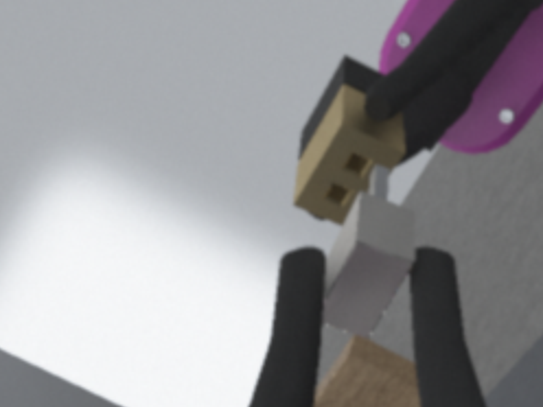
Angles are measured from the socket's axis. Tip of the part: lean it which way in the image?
Left
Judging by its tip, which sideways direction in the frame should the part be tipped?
Left
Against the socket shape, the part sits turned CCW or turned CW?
CCW
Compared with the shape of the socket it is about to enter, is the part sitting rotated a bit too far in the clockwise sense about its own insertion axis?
No
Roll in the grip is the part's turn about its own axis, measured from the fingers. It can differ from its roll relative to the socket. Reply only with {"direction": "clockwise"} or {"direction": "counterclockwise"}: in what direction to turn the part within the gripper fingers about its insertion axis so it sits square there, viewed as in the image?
{"direction": "counterclockwise"}
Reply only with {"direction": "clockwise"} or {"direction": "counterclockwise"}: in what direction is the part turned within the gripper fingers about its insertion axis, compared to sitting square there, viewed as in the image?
{"direction": "clockwise"}
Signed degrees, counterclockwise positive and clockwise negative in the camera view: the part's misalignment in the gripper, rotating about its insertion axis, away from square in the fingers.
-23°
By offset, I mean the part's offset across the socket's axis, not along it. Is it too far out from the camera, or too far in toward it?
Too far in toward the camera, 9.5 mm.
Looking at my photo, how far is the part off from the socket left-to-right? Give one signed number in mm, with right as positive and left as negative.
+4.3 mm
